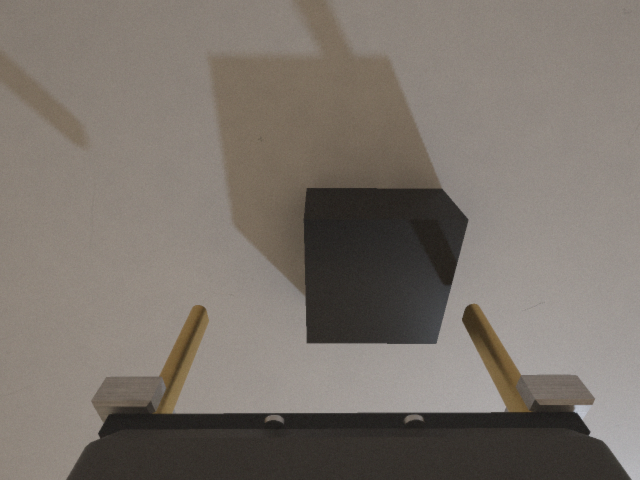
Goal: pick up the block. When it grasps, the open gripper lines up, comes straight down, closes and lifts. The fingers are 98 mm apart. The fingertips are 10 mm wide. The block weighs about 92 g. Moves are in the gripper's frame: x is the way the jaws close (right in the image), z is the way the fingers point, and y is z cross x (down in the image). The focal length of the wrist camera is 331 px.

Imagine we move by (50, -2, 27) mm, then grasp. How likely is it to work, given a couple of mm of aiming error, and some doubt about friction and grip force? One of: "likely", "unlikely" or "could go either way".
unlikely
